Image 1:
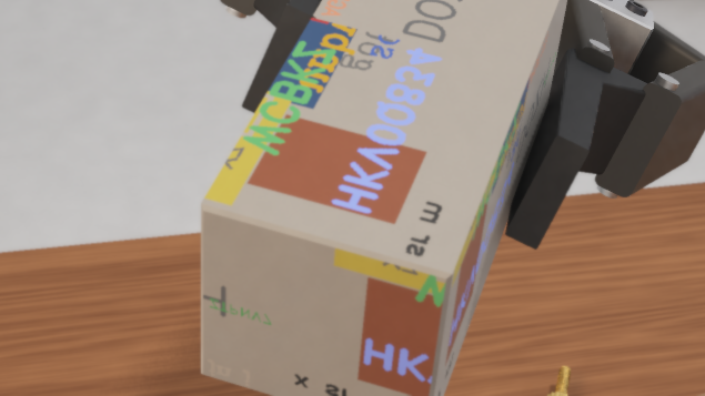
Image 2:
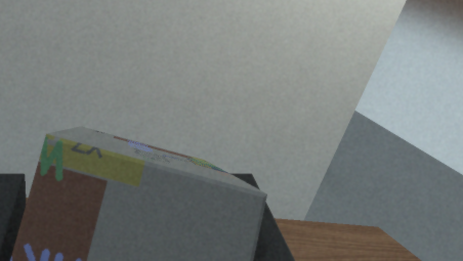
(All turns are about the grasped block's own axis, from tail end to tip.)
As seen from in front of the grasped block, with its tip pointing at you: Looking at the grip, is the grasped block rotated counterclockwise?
yes
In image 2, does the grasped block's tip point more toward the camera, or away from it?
away
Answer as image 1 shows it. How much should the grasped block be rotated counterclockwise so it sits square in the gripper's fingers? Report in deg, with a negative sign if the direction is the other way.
-14.9
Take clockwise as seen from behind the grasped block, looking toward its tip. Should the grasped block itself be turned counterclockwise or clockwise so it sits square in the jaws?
counterclockwise
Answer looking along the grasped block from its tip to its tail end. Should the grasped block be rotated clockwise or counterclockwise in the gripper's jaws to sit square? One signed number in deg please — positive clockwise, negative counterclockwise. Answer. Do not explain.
14.9
